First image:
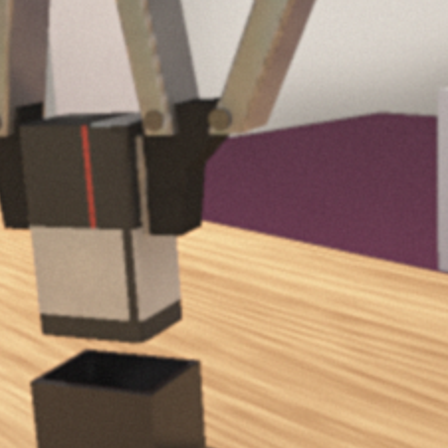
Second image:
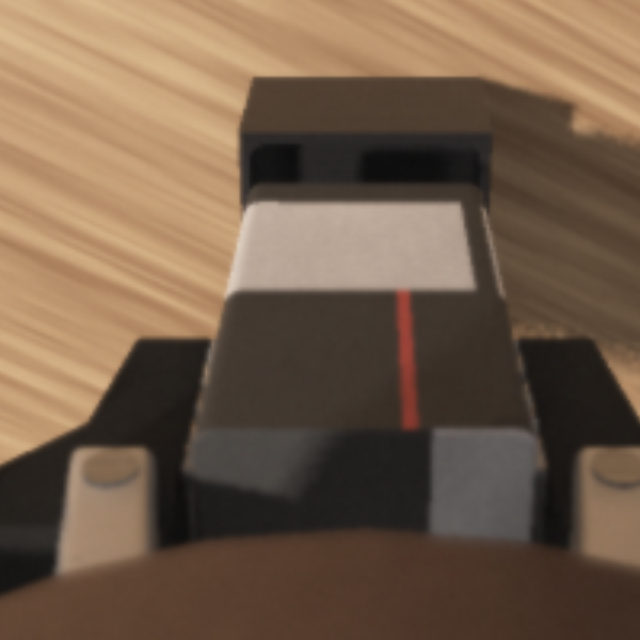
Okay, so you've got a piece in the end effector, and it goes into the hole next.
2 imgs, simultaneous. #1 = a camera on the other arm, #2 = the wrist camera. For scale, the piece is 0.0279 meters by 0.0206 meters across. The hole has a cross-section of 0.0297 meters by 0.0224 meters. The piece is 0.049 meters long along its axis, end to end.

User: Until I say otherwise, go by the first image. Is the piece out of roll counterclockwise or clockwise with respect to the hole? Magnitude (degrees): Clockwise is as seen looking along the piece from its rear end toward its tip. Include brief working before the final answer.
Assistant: Across its tip, its midline runs from [62, 322] to [165, 331]
Matched to the hole, that would run from [62, 322] to [165, 331]
So it's rolled about 0°
Final answer: 0°
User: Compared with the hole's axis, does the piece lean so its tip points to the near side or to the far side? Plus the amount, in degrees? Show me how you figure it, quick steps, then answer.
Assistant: If it were straight, the piece would be seen about 73° from end-on
It's seen about 73° from end-on
Its rear end leans 73 - 73 = 0°
Final answer: 0°
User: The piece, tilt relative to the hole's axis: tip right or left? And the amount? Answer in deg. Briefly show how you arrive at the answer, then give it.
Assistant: Tip at [112, 327]
30 mm back along its center line: [101, 201]
If it were straight, that would be at [101, 201]
The difference has a component of 0.3 px left
At about 4.41 px/mm, that's 0.3 / 4.41 = 0.1 mm
Its rear end leans asin(0.1 / 30) = 0° that way
Final answer: 0°
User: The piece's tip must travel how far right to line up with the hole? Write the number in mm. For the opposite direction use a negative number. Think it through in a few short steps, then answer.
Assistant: Tip at [112, 327], hole at [116, 369]
Gap along the axis ≈ 10.5 mm
Pushed straight in, it lands at [116, 369]
Its miss has a component of 0.3 px right
Scale that way ≈ 4.23 px/mm
Offset = 0.3 / 4.23 = 0.1 mm
Final answer: -0.1
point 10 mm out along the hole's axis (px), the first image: [112, 329]
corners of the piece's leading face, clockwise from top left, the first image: [38, 335], [85, 310], [185, 318], [143, 345]
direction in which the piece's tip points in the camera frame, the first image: [0.07, 0.96, 0.26]
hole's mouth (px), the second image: [365, 222]
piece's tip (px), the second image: [365, 260]
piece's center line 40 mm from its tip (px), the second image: [364, 468]
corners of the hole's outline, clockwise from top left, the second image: [248, 143], [482, 143], [475, 297], [254, 297]
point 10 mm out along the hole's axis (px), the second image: [365, 258]
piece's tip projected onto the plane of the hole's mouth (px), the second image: [365, 222]
